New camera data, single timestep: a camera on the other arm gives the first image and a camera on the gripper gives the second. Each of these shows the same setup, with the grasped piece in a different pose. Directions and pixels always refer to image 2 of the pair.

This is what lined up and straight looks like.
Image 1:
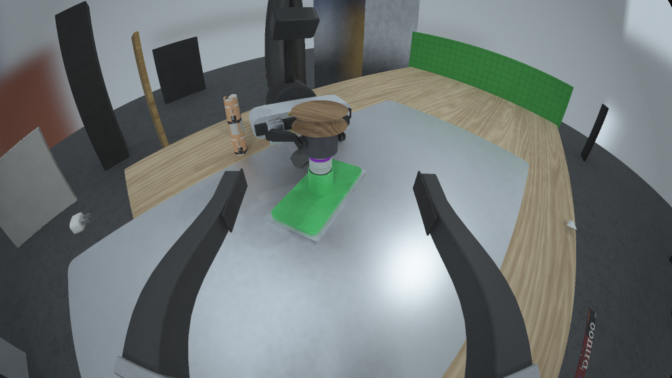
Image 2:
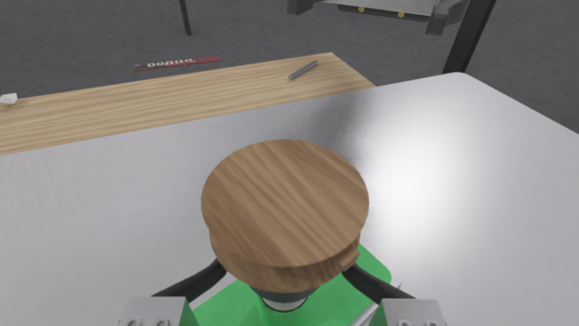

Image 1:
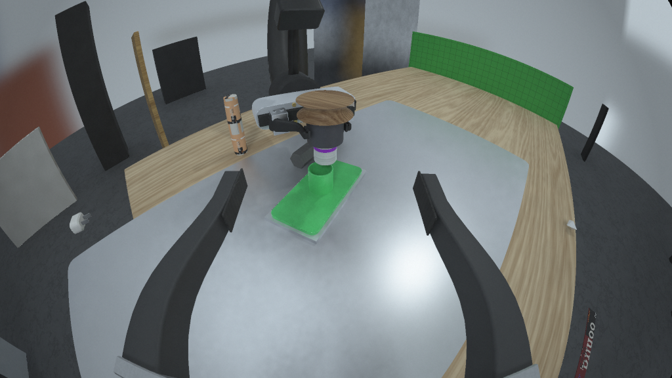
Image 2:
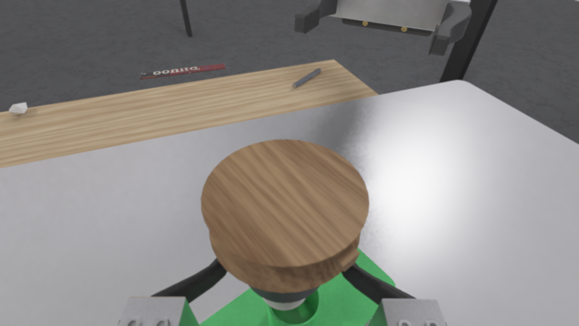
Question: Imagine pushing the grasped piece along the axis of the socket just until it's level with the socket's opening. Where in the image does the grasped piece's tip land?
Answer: (284, 295)
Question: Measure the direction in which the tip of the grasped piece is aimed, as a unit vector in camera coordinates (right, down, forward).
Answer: [-0.02, 0.74, 0.67]
